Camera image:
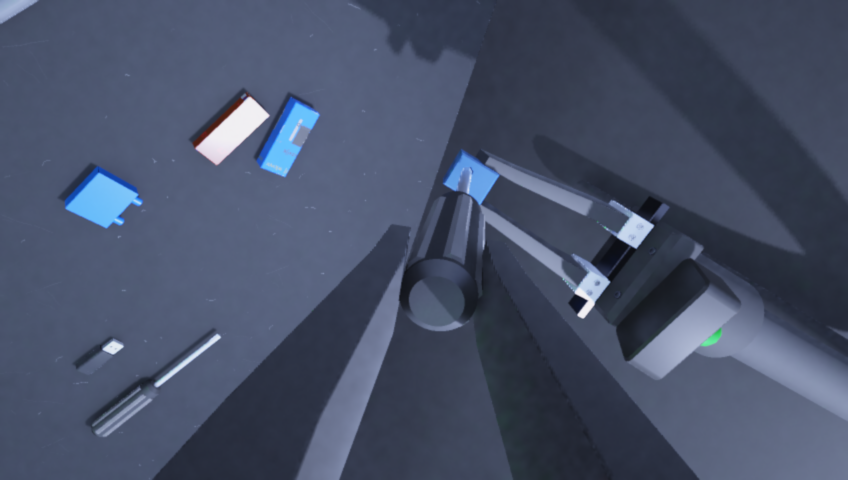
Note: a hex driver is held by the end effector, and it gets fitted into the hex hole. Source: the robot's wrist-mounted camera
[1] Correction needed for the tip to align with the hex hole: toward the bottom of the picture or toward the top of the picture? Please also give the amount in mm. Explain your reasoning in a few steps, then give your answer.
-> Tip at [466, 171], hex hole at [467, 171]
Gap along the axis ≈ 4.4 mm
Pushed straight in, it lands at [466, 170]
Its miss has a component of 1.8 px toward the top of the picture
Scale that way ≈ 1.82 px/mm
Offset = 1.8 / 1.82 = 1.0 mm
So: 1.0 mm down
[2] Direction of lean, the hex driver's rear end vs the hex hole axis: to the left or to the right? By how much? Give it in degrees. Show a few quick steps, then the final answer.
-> Tip at [466, 171]
50 mm back along its center line: [461, 193]
If it were straight, that would be at [472, 189]
The difference has a component of 11.0 px to the left
At about 2.28 px/mm, that's 11.0 / 2.28 = 4.8 mm
Its rear end leans asin(4.8 / 50) = 6° that way, so its tip points to the right
So: 6° left
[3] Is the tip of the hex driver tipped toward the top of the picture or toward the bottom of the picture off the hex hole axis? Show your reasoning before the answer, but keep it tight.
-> Tip at [466, 171]
50 mm back along its center line: [461, 193]
If it were straight, that would be at [472, 189]
The difference has a component of 4.1 px toward the bottom of the picture
At about 2.24 px/mm, that's 4.1 / 2.24 = 1.8 mm
Its rear end leans asin(1.8 / 50) = 2° that way, so its tip points toward the top of the picture
So: Up
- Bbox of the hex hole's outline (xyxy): [462, 167, 473, 176]
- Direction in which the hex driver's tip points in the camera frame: [0.13, -0.33, 0.93]
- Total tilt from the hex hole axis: 6°
